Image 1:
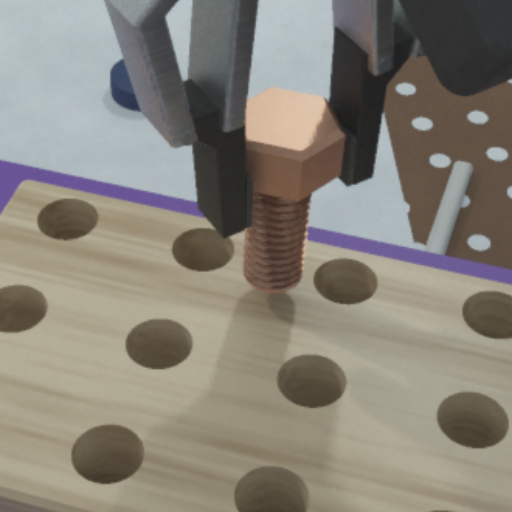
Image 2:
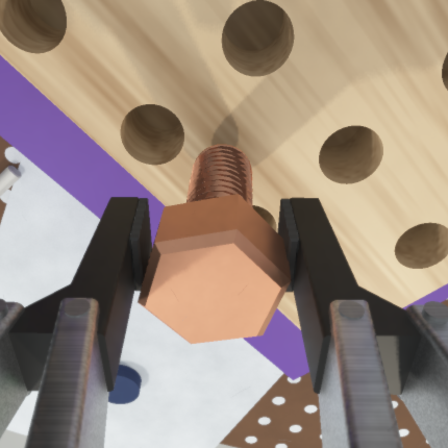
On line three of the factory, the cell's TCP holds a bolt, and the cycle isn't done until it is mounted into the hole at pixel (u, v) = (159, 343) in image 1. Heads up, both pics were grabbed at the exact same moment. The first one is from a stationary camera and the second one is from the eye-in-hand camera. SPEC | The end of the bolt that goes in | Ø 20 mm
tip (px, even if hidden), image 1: (272, 273)
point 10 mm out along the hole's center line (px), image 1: (158, 322)
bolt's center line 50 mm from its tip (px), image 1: (282, 153)
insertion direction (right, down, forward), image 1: [0.00, 0.73, 0.68]
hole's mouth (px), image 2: (350, 155)
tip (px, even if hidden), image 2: (222, 170)
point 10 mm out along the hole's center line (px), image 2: (357, 169)
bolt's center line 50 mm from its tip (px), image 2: (214, 261)
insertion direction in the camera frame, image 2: [0.03, -0.58, 0.82]
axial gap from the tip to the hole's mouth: 8 mm
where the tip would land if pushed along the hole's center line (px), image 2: (222, 160)
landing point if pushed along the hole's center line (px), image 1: (271, 289)
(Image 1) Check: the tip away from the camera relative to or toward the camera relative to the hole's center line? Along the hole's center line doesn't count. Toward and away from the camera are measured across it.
away
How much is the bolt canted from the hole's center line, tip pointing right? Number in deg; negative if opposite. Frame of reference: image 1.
-2
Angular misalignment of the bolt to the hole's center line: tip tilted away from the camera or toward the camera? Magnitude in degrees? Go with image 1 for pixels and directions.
toward, 1°
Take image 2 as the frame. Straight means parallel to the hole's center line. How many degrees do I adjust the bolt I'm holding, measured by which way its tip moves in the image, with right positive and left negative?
-2°
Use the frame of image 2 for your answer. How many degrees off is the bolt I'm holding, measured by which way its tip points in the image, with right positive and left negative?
2°
